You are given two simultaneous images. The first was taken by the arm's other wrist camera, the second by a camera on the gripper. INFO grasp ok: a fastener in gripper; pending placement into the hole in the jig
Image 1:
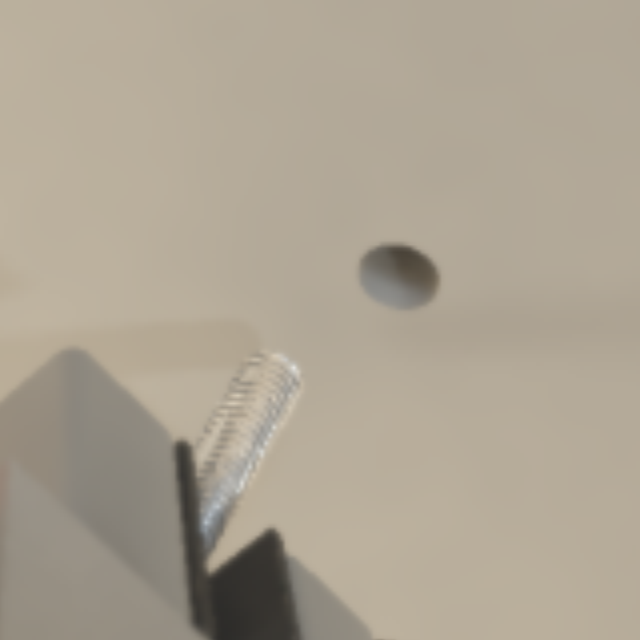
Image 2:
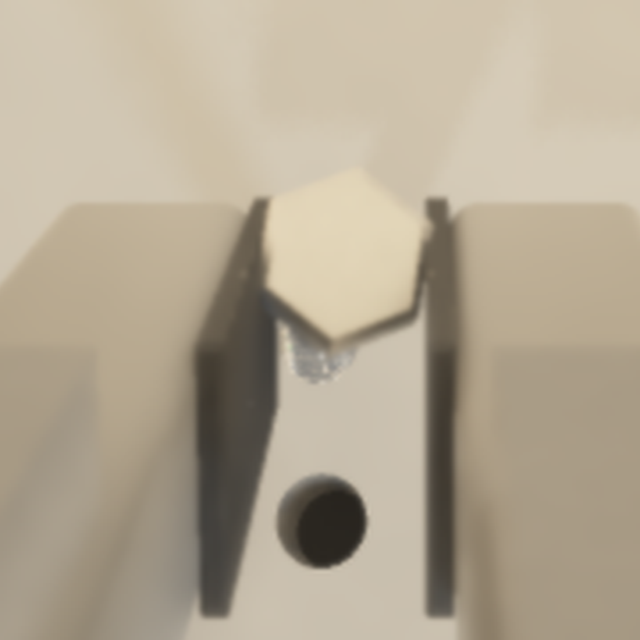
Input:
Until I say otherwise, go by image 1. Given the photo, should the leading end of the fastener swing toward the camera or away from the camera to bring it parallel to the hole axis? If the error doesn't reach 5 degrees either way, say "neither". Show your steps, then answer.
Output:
If it were straight, the fastener would be seen about 45° from end-on
It's seen about 42° from end-on
Its tail end leans 45 - 42 = 3° toward the camera, so its leading end points away from the camera
=> neither
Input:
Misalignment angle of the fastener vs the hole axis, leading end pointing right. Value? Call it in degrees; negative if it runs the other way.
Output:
5
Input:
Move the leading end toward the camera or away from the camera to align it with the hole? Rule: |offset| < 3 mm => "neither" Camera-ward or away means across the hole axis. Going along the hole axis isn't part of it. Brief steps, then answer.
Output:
Leading end at (273, 376), hole at (398, 277)
Gap along the axis ≈ 5.9 mm
Pushed straight in, it lands at (290, 334)
Its miss has a component of 91.2 px away from the camera
Scale that way ≈ 8.41 px/mm
Offset = 91.2 / 8.41 = 10.8 mm
=> Toward
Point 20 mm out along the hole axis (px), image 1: (339, 433)
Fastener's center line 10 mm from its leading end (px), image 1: (234, 444)
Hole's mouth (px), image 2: (321, 520)
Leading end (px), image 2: (318, 345)
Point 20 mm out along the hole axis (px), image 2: (303, 508)
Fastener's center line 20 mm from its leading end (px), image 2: (330, 303)
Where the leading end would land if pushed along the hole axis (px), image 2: (322, 355)
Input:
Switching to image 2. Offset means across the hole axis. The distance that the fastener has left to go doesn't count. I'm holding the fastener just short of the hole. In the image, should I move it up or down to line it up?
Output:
down
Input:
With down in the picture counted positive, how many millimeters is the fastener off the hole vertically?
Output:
-12.9 mm
